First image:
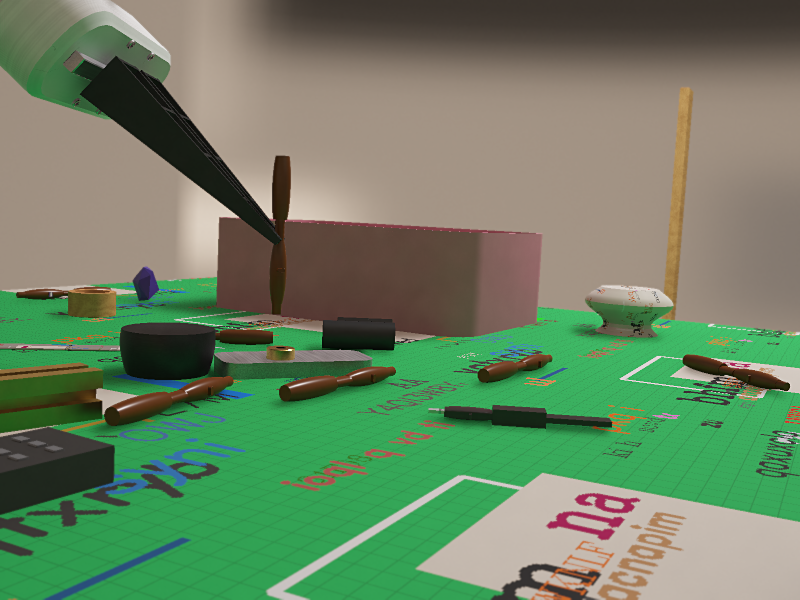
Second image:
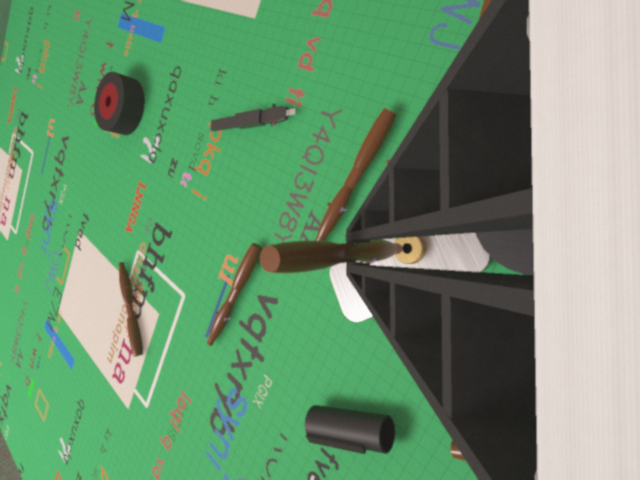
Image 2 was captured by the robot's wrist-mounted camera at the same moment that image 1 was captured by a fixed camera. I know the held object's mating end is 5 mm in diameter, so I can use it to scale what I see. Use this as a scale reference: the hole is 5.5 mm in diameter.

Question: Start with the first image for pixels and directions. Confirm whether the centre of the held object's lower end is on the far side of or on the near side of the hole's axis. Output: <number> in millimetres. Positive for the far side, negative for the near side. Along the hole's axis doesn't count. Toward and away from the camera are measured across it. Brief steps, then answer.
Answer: The first image: leading end at (276, 314), hole at (280, 347)
The second image: leading end at (397, 248), hole at (407, 248)
Let g be the gap along the axis, d the offset away from the first image's camera, and s the offset to the right in the first image
s ≈ -3.1 mm
In the first image it looks 17.8 mm out along the axis: 0.99 g + 0.16 d = 17.8
In the second image it looks 0.1 mm across the axis (down is positive): 0.99 d + 0.16 s = 0.1
Solving: g = 17.9 mm, d = 0.6 mm
Final answer: 0.6
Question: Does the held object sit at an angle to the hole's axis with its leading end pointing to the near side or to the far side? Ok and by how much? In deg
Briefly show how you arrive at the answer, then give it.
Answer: If it were straight, the held object would be seen about 83° from end-on
It's seen about 85° from end-on
Its tail end leans 85 - 83 = 2° to the far side, so its leading end points to the near side
Final answer: Near side, 2°
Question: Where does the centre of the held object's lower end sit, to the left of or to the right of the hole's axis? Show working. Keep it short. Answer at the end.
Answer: Leading end at (276, 314), hole at (280, 347)
Gap along the axis ≈ 17.9 mm
Pushed straight in, it lands at (275, 347)
Its miss has a component of 5.8 px left
Scale that way ≈ 1.87 px/mm
Offset = 5.8 / 1.87 = 3.1 mm
Final answer: Left
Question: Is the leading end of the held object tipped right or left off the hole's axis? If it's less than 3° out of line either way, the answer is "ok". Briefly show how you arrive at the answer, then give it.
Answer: Leading end at (276, 314)
50 mm back along its center line: (280, 221)
If it were straight, that would be at (279, 221)
The difference has a component of 0.2 px right
At about 1.9 px/mm, that's 0.2 / 1.9 = 0.1 mm
Its tail end leans asin(0.1 / 50) = 0° that way
Final answer: ok
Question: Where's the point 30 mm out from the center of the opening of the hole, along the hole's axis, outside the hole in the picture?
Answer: (283, 292)
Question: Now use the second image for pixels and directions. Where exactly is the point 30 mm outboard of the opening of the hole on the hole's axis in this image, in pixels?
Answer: (378, 247)
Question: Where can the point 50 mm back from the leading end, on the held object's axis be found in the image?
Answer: (336, 253)
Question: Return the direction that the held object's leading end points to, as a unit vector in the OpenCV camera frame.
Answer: [0.59, -0.02, 0.81]
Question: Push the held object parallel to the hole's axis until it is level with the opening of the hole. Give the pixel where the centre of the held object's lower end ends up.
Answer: (413, 248)
